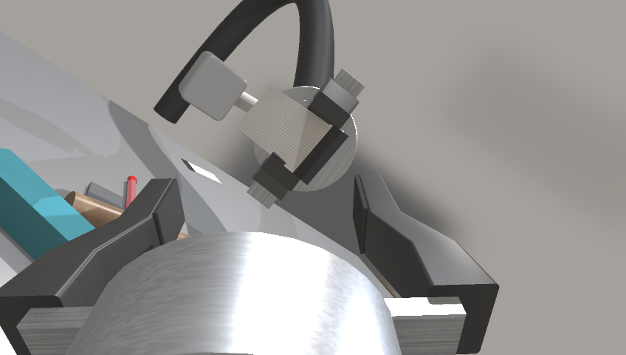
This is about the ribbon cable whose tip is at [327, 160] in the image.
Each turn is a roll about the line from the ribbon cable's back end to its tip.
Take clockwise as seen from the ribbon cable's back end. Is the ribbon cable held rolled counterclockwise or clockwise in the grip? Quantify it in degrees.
7 degrees counterclockwise
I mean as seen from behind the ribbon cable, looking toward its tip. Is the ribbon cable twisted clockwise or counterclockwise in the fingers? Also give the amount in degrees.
7 degrees counterclockwise
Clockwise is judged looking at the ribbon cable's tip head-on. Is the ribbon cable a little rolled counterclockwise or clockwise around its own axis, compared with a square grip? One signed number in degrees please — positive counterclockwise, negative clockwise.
-7
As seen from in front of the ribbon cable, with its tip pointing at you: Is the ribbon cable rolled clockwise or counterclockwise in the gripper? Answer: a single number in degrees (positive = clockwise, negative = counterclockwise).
7
